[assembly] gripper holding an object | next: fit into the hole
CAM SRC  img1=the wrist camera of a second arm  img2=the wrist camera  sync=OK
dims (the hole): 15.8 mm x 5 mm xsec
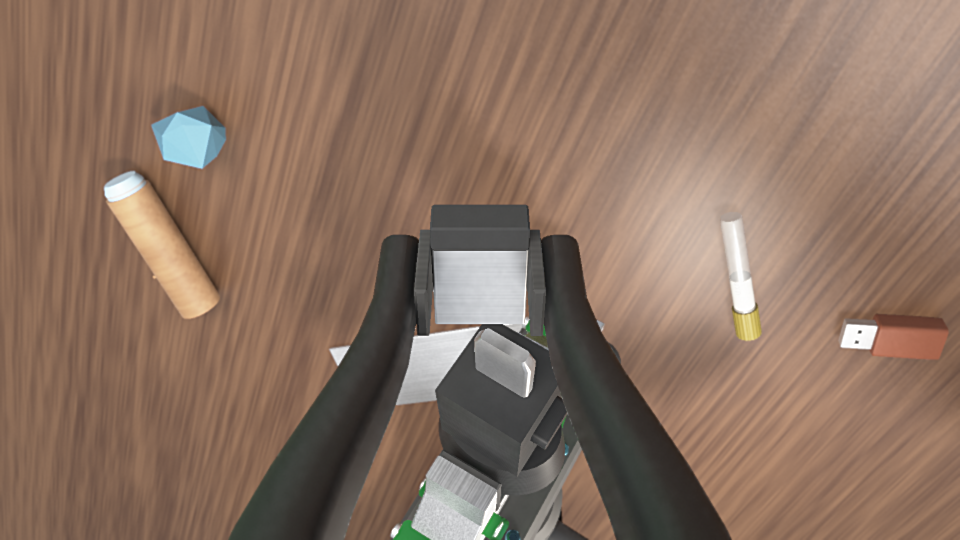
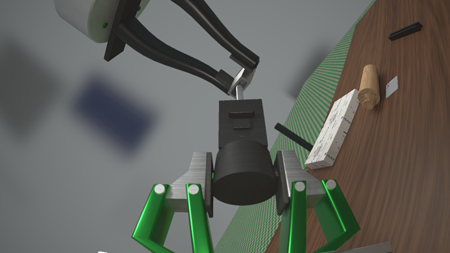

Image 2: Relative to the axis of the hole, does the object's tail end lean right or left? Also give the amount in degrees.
right, 18.5°
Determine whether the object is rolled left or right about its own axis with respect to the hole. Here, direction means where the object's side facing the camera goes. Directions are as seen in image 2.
left
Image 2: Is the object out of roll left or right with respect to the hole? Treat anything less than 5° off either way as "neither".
left
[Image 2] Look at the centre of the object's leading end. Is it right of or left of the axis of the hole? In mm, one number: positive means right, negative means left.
1.3
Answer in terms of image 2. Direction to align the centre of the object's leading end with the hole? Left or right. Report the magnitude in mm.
left, 1.3 mm
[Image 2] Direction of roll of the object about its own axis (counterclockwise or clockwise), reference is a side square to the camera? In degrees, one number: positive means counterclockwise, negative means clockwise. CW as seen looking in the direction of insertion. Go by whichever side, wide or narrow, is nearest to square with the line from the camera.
-1.6
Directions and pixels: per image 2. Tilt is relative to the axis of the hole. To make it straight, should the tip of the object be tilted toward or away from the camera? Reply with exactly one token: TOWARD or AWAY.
AWAY
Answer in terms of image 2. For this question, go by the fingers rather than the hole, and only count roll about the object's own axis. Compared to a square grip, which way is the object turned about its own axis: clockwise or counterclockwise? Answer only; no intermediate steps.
counterclockwise
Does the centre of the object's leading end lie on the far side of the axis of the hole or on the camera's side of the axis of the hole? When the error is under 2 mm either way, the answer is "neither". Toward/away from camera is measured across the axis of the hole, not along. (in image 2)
camera's side
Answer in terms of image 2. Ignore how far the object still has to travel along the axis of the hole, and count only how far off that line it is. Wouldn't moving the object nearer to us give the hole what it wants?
No
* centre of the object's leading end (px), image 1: (505, 345)
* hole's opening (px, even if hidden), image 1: (480, 310)
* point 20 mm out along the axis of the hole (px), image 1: (480, 372)
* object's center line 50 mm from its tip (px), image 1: (502, 417)
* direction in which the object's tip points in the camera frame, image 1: [-0.01, -0.49, -0.87]
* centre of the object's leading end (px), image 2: (239, 91)
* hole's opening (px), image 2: (238, 88)
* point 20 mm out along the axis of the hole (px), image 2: (231, 105)
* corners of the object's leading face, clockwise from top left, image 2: (236, 85), (241, 84), (241, 97), (237, 98)
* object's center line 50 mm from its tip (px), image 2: (243, 160)
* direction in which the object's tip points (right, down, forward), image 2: [-0.01, -0.78, 0.62]
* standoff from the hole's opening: 10.7 mm
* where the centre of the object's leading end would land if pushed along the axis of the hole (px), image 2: (243, 82)
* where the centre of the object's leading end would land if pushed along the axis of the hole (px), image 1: (506, 310)
